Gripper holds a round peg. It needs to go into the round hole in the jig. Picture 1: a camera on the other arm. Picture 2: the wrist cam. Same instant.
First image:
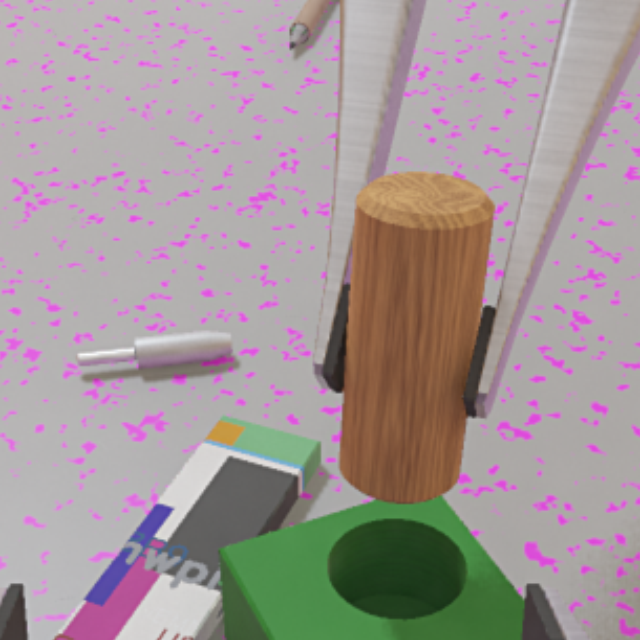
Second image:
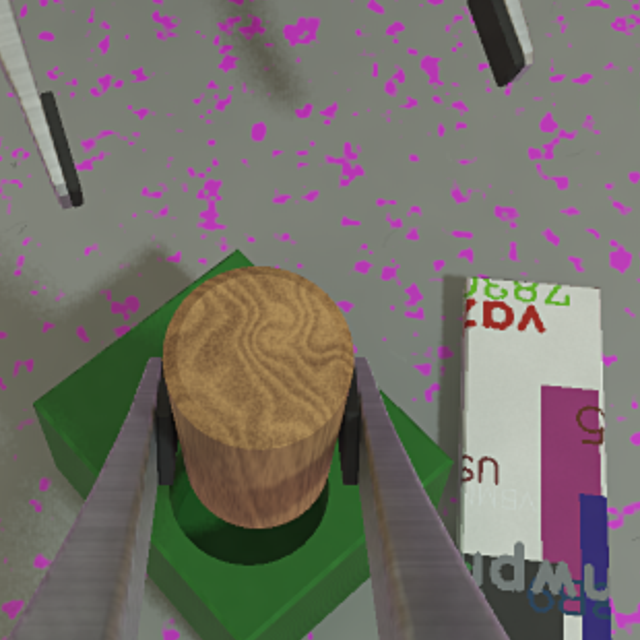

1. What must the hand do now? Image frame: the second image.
Tilt the round peg's tail end 9° to the far side, pivoting on its tip. Shift the round peg 3 mm to the far side. Then slide it straight in.
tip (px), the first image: (398, 474)
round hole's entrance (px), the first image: (396, 566)
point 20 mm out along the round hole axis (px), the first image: (401, 498)
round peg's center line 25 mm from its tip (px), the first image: (409, 366)
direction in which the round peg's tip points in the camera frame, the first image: [-0.02, 0.83, 0.56]
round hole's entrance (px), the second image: (249, 486)
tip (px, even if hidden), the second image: (257, 457)
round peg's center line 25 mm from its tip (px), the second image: (258, 420)
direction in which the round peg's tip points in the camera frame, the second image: [0.00, 0.38, 0.93]
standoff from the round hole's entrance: 23 mm
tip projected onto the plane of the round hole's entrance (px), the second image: (257, 503)
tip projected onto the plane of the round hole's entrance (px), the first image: (393, 554)

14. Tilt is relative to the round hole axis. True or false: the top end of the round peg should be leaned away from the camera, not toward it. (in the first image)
False
